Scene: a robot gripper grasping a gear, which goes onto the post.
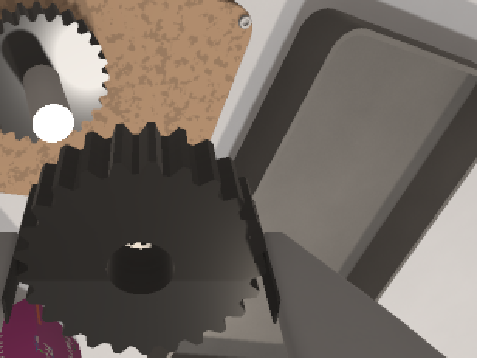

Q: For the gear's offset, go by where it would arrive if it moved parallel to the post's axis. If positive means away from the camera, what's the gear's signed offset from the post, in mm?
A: -6 mm

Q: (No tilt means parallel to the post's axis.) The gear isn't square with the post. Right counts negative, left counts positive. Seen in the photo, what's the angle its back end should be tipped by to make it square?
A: -14°

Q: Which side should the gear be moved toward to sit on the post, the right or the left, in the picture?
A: left

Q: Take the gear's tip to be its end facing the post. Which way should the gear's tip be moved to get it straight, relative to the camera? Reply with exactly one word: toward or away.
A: toward

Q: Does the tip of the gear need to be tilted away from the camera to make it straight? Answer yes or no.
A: no
